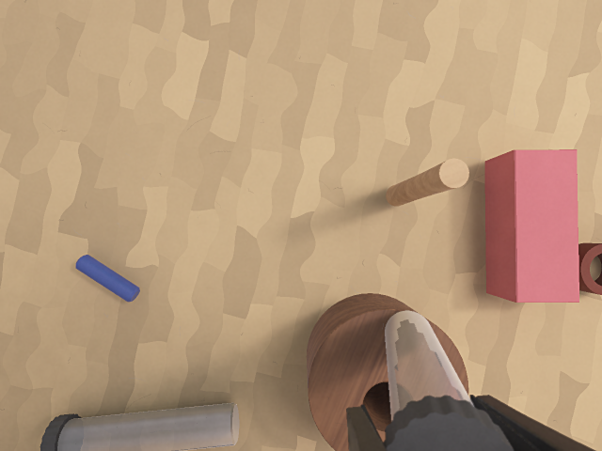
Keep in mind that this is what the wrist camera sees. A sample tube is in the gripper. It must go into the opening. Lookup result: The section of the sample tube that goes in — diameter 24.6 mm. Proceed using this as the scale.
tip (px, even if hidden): [408, 333]
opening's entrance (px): [387, 407]
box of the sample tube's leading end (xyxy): [387, 312, 429, 353]
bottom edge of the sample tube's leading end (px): [408, 353]
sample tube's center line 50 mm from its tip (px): [418, 368]
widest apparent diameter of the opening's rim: 50 px
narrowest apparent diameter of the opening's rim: 50 px
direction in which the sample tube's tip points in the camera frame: [0.20, 0.00, 0.98]
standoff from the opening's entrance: 3.8 mm
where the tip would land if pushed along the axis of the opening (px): [406, 331]
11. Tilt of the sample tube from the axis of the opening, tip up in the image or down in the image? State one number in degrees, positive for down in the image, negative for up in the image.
-1
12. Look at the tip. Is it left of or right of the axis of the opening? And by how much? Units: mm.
right, 10.2 mm
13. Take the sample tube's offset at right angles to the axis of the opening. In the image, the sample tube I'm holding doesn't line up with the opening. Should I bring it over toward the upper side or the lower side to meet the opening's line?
lower
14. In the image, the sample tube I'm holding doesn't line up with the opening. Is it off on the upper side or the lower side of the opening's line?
upper
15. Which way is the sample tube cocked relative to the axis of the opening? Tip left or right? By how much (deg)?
right, 12°
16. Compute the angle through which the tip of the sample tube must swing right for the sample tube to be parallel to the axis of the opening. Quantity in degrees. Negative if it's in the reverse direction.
-12
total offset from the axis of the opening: 42.9 mm
